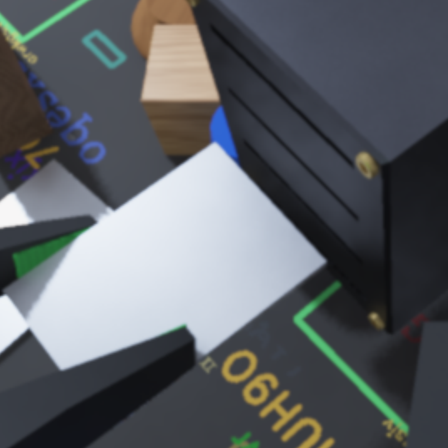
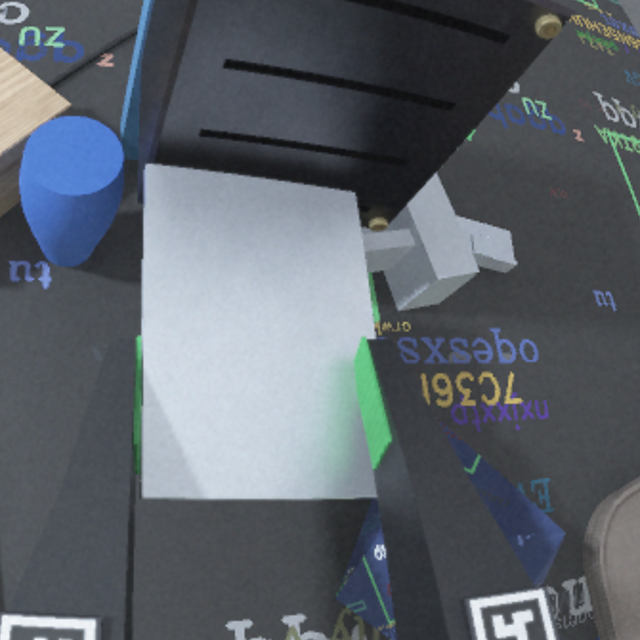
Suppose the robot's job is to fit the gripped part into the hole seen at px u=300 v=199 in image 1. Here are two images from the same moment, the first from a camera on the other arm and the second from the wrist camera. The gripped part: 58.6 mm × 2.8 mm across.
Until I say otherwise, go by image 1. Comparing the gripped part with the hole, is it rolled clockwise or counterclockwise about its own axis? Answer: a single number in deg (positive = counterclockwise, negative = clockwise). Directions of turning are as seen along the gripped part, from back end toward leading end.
-2

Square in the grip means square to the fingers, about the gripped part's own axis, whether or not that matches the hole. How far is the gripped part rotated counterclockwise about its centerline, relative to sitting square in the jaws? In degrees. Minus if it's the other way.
-12

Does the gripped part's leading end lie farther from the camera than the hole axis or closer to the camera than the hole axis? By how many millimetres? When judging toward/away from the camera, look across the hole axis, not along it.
farther, 15.8 mm

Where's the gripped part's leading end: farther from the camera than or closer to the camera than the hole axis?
farther
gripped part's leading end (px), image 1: (269, 201)
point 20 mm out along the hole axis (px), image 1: (249, 237)
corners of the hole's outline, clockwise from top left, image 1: (242, 137), (362, 260), (362, 265), (244, 143)
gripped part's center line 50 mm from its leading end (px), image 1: (143, 294)
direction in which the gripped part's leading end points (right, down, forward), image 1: [0.76, -0.60, 0.23]
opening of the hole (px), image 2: (309, 147)
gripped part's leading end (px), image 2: (254, 179)
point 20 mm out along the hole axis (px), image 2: (318, 212)
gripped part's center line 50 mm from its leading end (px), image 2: (266, 358)
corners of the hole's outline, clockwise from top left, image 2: (200, 128), (410, 160), (405, 166), (198, 136)
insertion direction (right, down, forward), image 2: [0.00, -0.93, 0.36]
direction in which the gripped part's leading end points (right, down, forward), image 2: [0.00, -0.93, 0.36]
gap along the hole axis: 4.7 mm
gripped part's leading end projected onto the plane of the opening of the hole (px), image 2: (253, 165)
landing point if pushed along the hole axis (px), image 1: (281, 193)

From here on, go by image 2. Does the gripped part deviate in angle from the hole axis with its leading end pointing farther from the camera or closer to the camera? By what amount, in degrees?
0°

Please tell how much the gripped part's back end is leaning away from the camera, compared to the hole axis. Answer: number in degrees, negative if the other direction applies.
0

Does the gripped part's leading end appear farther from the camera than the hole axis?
yes
